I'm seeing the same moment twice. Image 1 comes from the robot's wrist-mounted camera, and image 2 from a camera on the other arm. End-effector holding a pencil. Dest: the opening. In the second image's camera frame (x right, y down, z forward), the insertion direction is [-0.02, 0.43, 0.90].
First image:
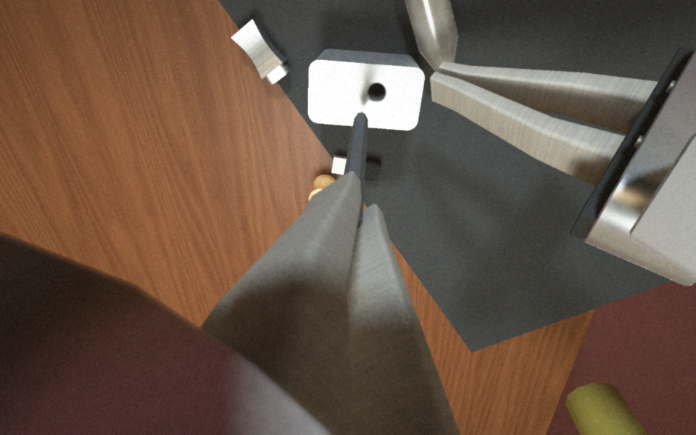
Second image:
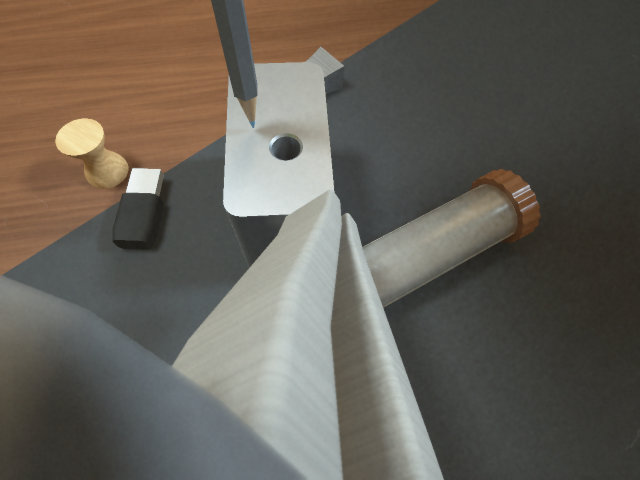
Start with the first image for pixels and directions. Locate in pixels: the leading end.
(362, 111)
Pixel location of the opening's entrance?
(376, 92)
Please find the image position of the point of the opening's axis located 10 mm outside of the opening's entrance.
(376, 96)
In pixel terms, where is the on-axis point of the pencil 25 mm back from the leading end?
(360, 122)
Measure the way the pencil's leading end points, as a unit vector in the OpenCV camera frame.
[0.06, -0.51, 0.86]
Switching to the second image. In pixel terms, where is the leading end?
(253, 127)
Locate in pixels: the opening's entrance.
(286, 146)
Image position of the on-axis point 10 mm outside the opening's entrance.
(284, 128)
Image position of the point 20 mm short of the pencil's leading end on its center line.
(244, 85)
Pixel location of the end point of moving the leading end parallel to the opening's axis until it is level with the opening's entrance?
(254, 130)
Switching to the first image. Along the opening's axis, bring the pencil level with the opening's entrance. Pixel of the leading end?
(362, 110)
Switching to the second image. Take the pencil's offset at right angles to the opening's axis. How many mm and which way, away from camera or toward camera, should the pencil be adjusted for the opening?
9.3 mm toward the camera.
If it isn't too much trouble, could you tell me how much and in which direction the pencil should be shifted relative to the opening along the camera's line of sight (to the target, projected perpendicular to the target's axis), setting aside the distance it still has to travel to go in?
9.3 mm toward the camera
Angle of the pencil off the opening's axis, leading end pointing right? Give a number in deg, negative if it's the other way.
0
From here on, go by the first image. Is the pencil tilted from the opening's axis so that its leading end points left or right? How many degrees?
0°
